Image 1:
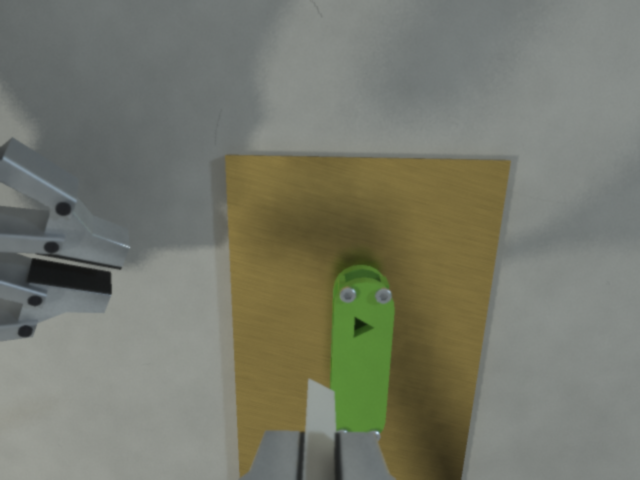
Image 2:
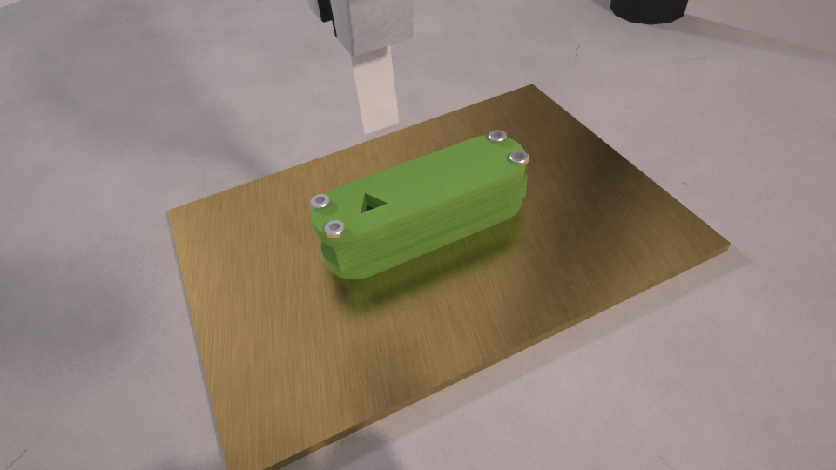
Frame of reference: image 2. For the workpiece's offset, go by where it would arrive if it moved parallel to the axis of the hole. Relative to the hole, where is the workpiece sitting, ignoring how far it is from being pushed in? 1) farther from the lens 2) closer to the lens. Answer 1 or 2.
2
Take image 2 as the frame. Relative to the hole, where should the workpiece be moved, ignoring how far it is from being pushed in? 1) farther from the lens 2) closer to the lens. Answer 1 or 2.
1
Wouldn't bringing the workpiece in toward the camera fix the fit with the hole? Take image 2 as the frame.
No
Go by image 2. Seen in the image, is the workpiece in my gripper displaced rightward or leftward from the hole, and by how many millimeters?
Rightward, 6.1 mm
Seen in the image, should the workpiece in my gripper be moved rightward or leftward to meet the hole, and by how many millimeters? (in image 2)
Leftward, 6.1 mm
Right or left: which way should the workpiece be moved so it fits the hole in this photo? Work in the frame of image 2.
left
